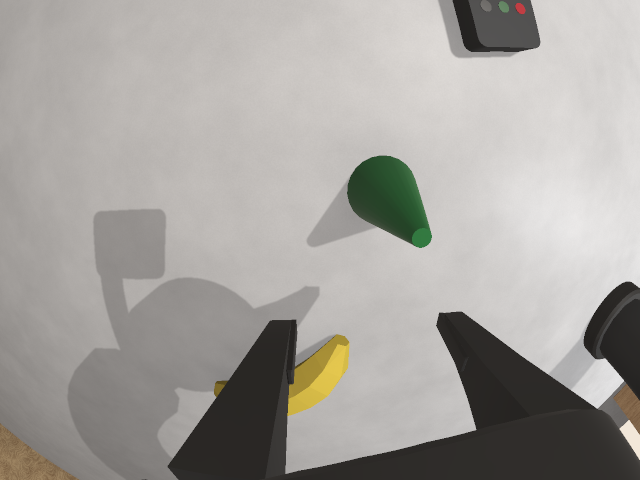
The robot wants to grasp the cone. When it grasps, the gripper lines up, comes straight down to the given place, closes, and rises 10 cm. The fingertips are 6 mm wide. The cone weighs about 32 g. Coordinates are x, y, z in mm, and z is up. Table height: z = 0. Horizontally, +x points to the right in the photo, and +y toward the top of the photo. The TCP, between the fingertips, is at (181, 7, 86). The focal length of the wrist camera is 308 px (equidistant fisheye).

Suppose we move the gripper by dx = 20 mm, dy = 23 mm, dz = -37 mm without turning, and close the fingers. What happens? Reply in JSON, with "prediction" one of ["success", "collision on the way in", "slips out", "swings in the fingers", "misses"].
{"prediction": "success"}
